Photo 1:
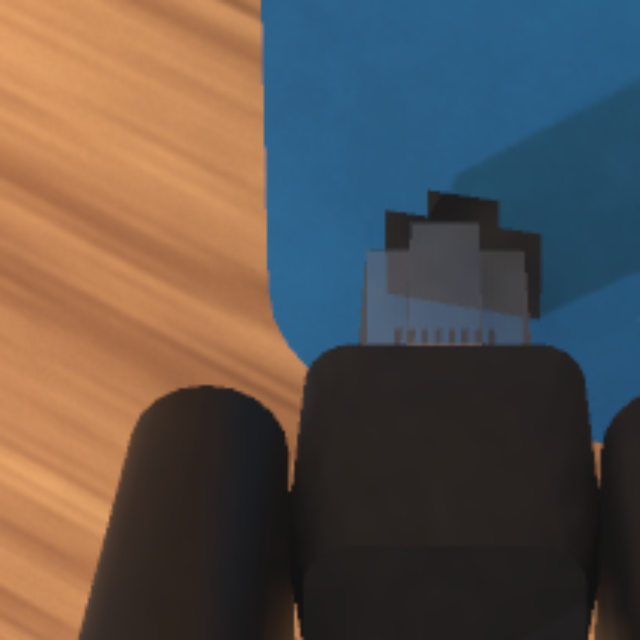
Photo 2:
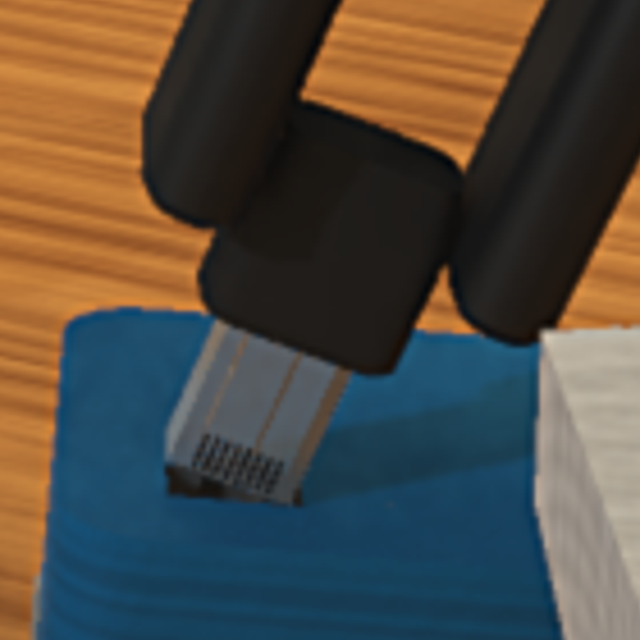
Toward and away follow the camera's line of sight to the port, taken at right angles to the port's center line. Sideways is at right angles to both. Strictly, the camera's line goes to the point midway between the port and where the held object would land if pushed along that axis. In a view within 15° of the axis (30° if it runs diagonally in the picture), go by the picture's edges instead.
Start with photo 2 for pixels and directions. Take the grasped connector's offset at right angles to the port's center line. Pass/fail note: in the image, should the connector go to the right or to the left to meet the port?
To the right
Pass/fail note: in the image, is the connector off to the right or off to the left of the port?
Off to the left
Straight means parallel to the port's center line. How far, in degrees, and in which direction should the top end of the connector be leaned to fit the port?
17° to the left
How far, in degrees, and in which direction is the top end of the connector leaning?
17° to the right
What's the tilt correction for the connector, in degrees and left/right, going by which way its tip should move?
17° right
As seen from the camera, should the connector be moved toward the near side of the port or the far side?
far
